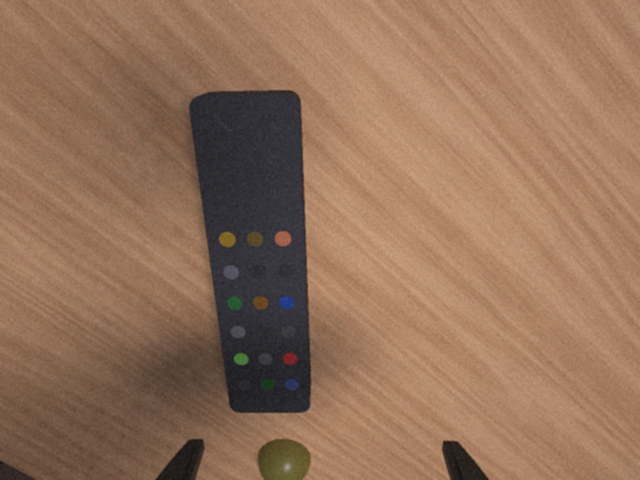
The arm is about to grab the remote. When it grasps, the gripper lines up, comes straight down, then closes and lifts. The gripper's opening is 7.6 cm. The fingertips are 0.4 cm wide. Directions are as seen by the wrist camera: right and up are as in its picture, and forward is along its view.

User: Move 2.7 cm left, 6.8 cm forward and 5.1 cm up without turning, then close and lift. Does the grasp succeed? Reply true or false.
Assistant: true

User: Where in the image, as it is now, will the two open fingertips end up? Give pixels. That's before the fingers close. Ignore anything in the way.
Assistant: [186, 270] and [345, 270]

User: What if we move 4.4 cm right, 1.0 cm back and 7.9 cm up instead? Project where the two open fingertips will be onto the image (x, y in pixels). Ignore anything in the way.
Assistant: [342, 193] and [598, 192]

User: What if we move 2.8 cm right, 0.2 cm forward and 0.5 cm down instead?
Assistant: [290, 455] and [525, 457]

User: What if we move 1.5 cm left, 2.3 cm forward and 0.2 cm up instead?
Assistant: [181, 410] and [384, 411]

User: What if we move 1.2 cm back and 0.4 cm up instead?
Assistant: [193, 450] and [453, 452]

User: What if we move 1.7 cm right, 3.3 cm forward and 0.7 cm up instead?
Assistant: [268, 387] and [461, 388]

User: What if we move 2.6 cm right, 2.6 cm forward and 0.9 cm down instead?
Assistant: [292, 434] and [492, 436]

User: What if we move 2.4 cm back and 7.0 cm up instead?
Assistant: [180, 221] and [467, 220]
